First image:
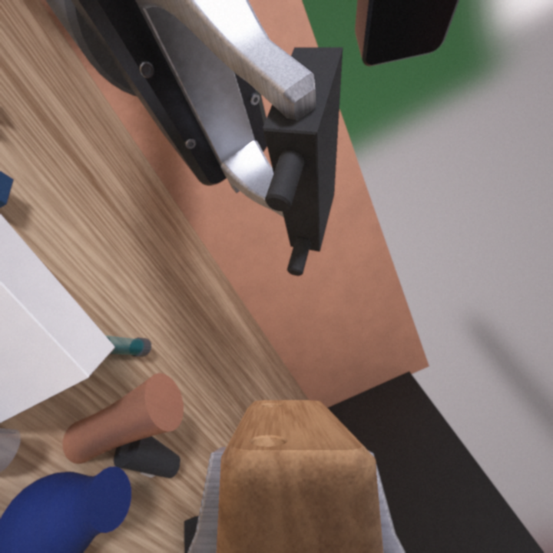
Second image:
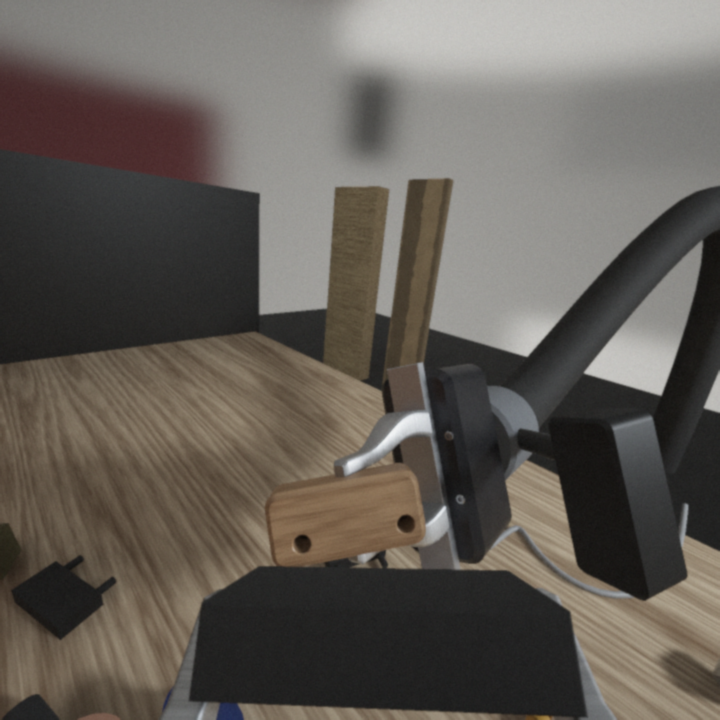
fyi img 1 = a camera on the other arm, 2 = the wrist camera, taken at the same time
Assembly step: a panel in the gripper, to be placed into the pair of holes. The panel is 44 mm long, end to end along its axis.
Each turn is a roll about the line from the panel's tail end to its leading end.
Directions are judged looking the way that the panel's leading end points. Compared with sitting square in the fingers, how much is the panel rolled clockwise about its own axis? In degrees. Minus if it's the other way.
0
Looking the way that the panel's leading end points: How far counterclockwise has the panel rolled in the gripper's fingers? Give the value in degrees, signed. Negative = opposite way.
0
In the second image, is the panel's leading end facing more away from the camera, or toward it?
Away
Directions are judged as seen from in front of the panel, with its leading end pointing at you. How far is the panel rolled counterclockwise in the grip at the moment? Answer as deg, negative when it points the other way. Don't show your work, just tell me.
0
